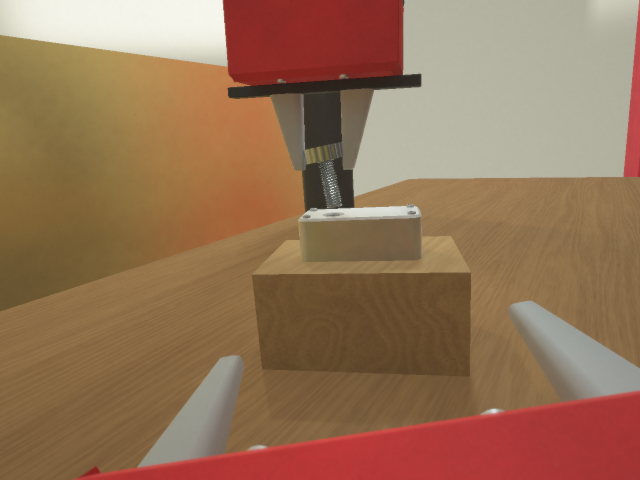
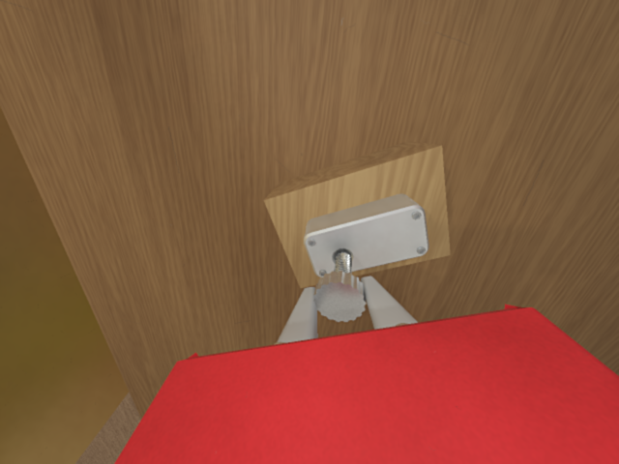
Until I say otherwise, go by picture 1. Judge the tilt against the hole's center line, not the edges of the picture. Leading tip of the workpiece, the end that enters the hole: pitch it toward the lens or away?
Away

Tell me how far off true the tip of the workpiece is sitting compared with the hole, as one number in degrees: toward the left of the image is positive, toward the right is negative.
-7.9°

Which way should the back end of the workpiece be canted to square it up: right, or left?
It should be canted right.

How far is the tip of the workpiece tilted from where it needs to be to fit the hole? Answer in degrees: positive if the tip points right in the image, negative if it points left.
+7.9°

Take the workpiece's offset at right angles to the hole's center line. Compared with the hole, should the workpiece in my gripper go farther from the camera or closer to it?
It should go closer to the camera.

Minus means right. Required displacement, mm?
1.0 mm

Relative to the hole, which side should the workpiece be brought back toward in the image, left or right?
Left
